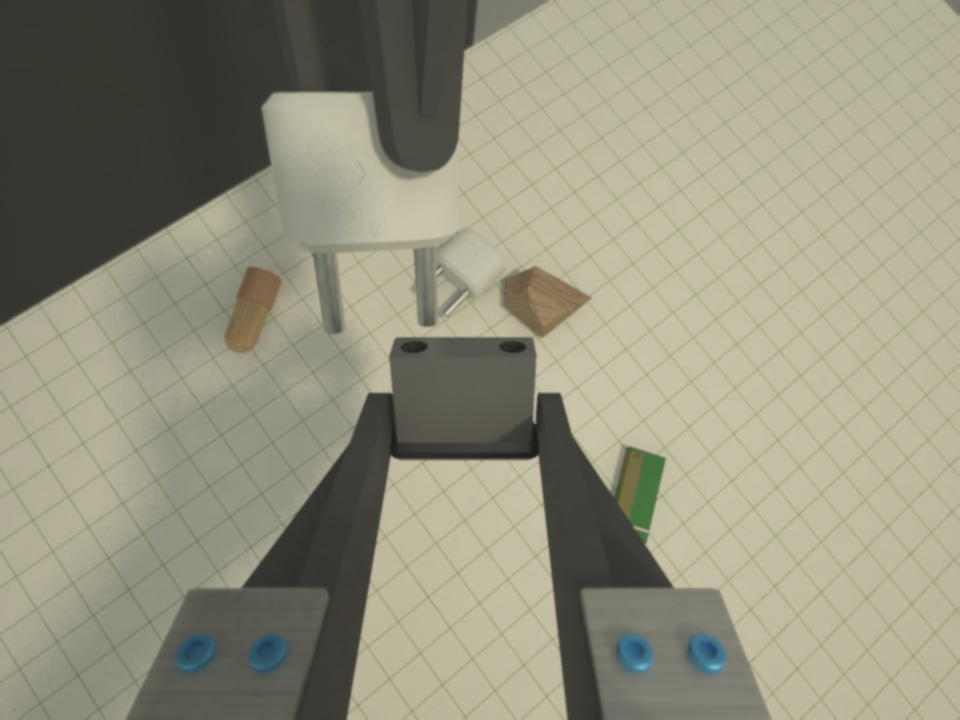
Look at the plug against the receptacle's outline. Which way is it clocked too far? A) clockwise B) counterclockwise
B

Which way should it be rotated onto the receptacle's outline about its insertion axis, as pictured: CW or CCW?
CW

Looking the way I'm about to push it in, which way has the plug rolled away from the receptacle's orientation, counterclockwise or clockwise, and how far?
Counterclockwise, 11°.

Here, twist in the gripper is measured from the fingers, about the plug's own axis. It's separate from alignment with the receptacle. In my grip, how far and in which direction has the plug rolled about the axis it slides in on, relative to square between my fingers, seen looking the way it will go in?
28° clockwise

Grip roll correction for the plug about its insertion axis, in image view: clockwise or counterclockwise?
counterclockwise

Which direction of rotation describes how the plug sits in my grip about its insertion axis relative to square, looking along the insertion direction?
Clockwise

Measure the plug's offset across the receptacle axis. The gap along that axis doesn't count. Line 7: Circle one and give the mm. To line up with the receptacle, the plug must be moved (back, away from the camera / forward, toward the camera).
Forward, toward the camera, 10 mm

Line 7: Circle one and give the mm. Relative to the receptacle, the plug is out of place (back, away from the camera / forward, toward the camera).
Back, away from the camera, 10 mm

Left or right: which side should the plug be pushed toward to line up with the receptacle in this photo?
right

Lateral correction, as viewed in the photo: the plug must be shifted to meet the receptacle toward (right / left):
Right

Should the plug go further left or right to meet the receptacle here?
right
